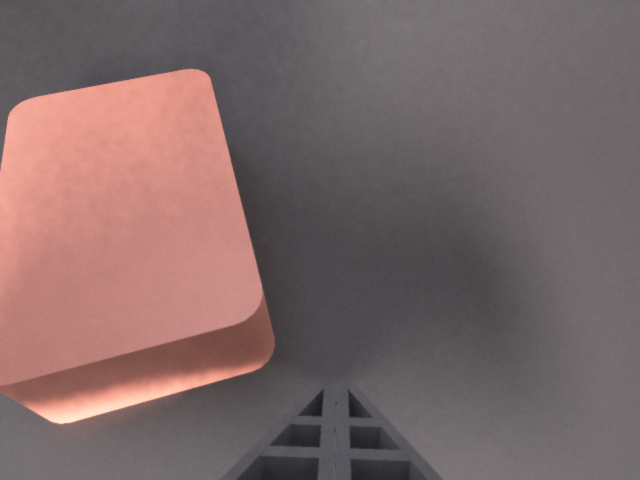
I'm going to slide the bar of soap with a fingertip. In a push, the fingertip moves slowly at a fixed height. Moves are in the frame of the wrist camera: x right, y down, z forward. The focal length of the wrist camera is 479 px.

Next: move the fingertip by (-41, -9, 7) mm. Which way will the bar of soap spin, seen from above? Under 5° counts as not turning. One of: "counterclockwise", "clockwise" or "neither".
clockwise

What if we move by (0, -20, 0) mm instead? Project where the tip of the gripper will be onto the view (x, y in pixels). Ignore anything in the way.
(335, 310)

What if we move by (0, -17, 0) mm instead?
(335, 324)

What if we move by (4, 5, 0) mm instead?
(355, 431)

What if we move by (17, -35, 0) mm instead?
(417, 238)
